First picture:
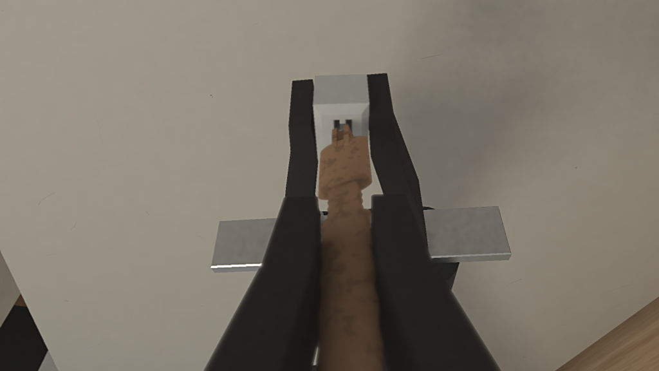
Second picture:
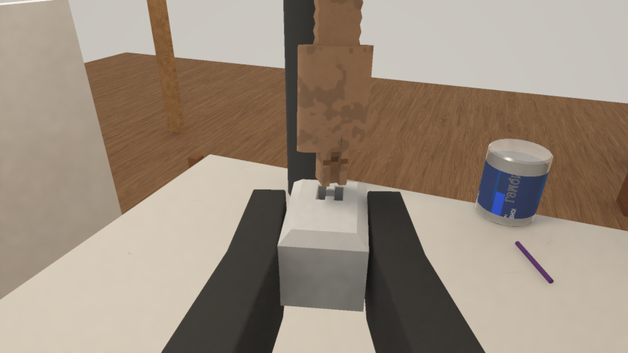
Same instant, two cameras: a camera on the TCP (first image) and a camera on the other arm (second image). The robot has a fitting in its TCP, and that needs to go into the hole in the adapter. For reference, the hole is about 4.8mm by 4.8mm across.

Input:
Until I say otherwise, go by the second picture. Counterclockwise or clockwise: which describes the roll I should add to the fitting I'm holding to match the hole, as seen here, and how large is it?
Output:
Clockwise, 21°.
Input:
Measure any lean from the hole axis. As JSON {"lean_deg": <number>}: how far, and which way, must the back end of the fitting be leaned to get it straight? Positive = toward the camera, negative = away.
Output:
{"lean_deg": 8}
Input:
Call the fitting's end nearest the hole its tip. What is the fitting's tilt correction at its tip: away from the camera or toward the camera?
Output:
The tip needs 8° away from the camera.
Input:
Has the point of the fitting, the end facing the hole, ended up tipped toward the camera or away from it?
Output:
Toward the camera
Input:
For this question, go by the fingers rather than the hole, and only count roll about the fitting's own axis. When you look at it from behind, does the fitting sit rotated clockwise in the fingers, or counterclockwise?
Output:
counterclockwise
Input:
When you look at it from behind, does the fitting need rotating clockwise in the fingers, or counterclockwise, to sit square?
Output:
clockwise
